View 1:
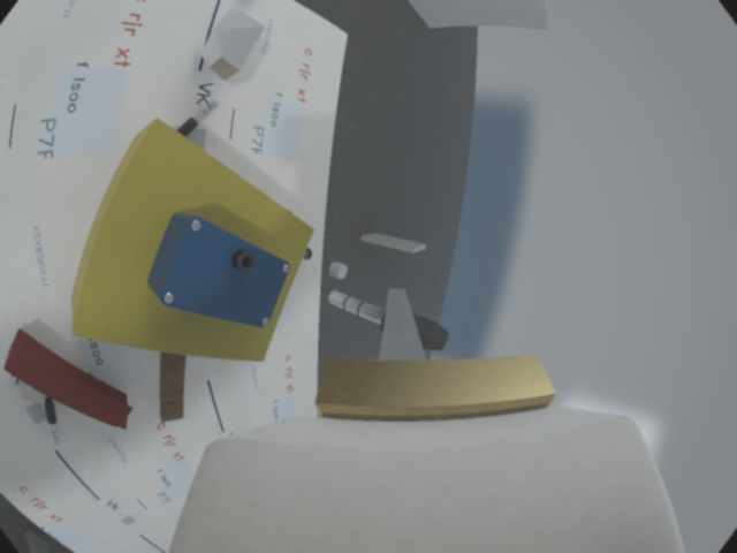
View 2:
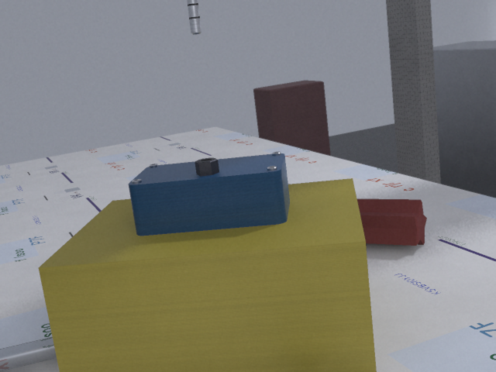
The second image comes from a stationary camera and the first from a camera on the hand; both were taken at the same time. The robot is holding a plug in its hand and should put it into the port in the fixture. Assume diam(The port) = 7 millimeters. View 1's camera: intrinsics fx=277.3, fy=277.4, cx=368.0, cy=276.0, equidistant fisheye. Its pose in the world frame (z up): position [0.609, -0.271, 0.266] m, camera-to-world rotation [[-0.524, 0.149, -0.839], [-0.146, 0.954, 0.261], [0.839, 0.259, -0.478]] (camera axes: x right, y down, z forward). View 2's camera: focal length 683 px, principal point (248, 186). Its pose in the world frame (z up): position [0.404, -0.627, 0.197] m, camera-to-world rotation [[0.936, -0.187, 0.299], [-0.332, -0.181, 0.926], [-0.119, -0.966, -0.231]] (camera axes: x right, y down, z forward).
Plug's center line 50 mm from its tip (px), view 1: (432, 336)

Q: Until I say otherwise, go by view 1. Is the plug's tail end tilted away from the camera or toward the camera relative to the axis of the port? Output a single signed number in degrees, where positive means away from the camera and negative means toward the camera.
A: -1

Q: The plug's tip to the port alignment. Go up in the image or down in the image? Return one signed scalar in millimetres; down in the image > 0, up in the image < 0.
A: 0

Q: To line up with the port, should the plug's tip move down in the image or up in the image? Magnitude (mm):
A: 0 mm
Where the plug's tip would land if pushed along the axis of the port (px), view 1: (241, 260)
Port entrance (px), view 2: (206, 160)
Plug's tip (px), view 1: (332, 296)

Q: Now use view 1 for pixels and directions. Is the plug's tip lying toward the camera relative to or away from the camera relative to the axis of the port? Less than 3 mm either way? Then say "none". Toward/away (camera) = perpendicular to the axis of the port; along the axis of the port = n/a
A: Toward

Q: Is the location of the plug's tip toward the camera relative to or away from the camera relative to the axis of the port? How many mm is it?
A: Toward, 4 mm
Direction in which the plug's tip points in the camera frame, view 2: [0.10, 0.97, 0.21]
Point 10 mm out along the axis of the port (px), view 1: (255, 265)
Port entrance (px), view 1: (246, 262)

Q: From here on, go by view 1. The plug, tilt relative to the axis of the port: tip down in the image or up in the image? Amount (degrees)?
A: Up, 1°
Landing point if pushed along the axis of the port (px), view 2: (213, 159)
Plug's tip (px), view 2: (196, 34)
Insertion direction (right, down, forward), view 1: [-0.84, -0.26, 0.48]
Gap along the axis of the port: 76 mm
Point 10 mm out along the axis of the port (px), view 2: (204, 144)

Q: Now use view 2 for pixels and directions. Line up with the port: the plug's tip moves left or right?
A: Left

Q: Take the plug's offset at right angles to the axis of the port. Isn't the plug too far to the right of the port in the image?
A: Yes
